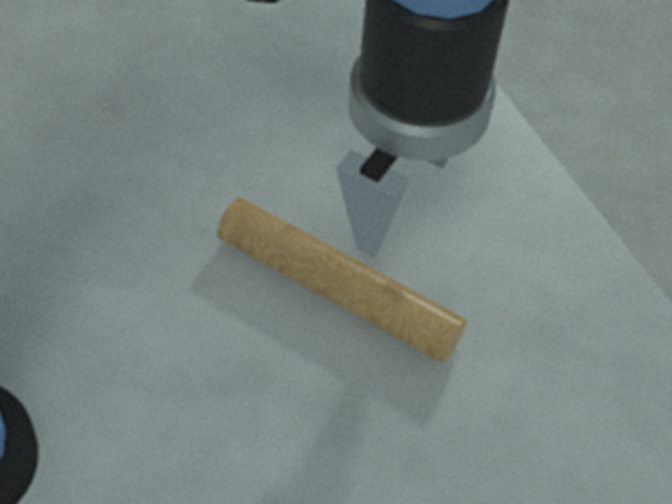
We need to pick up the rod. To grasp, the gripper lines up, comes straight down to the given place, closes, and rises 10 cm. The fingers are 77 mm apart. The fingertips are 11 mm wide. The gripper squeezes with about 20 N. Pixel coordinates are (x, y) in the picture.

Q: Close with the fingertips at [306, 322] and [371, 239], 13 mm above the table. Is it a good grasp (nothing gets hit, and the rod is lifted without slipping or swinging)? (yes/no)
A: yes
